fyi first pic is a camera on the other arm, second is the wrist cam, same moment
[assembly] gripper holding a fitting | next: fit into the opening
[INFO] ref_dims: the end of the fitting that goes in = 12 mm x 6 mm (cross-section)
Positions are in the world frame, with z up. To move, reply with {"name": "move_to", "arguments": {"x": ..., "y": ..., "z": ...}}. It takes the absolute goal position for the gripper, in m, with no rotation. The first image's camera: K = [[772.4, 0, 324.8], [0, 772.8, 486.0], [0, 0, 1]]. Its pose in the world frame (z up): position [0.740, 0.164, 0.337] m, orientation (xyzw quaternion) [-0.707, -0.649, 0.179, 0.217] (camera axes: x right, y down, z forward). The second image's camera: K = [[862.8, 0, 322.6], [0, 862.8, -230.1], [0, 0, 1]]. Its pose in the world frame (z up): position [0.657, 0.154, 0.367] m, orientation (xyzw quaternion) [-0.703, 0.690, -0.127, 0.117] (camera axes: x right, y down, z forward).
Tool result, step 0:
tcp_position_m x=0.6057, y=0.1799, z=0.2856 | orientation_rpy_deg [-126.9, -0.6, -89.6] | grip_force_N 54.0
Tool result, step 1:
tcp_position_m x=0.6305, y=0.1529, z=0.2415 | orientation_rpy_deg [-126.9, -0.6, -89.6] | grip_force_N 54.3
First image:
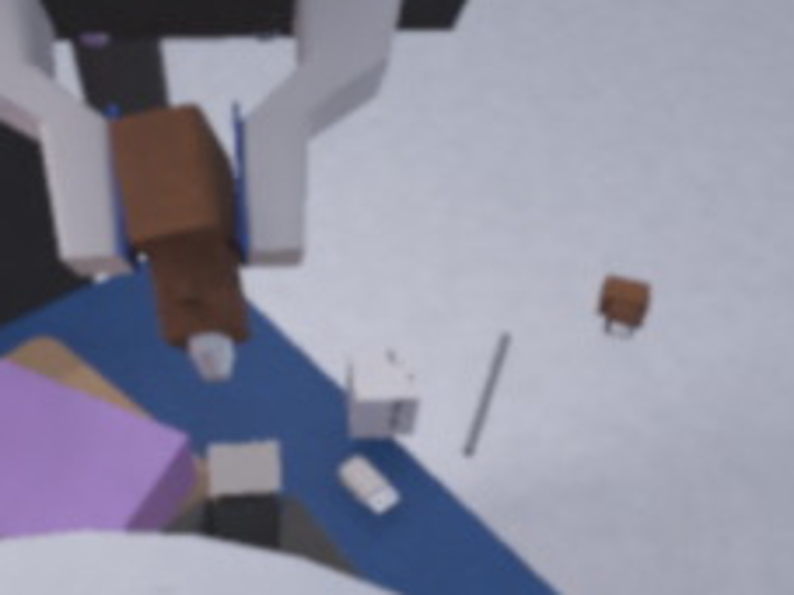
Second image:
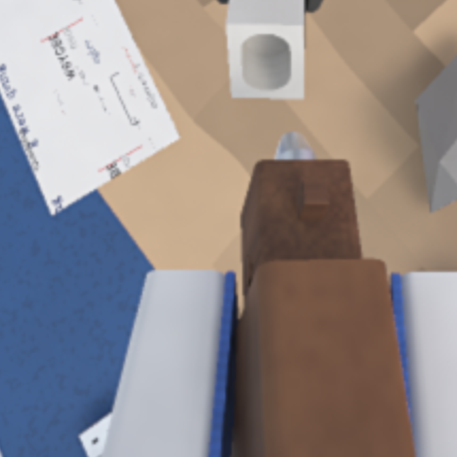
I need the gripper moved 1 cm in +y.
{"name": "move_to", "arguments": {"x": 0.6305, "y": 0.1629, "z": 0.2415}}
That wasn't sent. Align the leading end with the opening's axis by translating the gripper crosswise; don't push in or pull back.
{"name": "move_to", "arguments": {"x": 0.6322, "y": 0.1570, "z": 0.2437}}
